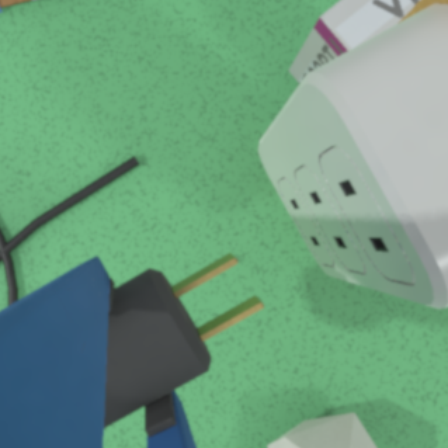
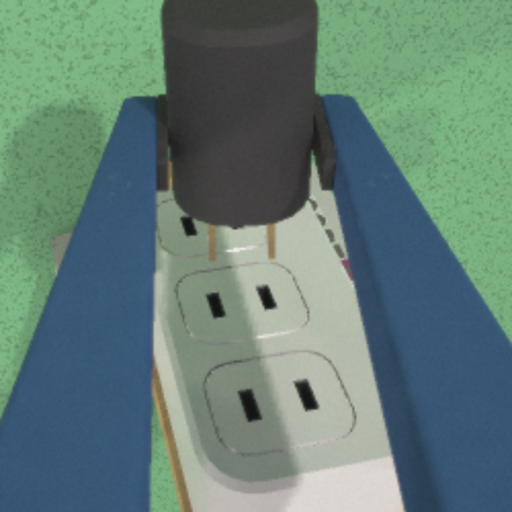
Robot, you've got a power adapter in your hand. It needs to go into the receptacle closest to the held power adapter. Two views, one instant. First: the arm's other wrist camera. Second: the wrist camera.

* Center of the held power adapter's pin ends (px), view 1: [247, 279]
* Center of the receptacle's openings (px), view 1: [327, 220]
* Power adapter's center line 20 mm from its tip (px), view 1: [176, 319]
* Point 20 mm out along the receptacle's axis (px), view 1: [255, 257]
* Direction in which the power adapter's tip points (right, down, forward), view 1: [0.85, -0.51, -0.12]
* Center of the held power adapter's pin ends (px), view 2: [241, 250]
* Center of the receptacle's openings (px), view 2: [241, 301]
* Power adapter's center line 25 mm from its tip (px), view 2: [240, 161]
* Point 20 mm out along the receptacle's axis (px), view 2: [244, 239]
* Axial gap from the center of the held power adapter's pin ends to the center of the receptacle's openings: 24.7 mm
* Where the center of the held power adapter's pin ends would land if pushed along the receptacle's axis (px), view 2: [237, 328]
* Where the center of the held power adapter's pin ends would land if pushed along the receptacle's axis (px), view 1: [342, 231]

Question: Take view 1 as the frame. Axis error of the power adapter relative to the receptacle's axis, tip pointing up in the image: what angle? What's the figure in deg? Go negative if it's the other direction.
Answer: 3

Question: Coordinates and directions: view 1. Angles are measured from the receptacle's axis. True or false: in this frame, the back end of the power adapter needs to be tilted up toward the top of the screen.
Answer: True

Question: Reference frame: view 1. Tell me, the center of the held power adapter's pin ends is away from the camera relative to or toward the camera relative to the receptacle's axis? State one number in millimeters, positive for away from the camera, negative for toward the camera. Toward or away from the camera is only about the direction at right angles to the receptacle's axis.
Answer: -7.9

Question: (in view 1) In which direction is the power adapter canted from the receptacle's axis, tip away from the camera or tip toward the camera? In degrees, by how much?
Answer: Away, 1°

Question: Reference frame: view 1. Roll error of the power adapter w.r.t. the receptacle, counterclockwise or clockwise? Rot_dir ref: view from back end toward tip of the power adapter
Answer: Clockwise

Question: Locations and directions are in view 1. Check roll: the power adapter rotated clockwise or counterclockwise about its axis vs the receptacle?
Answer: Clockwise

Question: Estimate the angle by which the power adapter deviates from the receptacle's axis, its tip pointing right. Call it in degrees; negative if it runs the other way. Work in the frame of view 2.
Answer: 2

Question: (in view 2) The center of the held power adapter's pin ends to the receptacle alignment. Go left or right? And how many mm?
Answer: Right, 0.5 mm
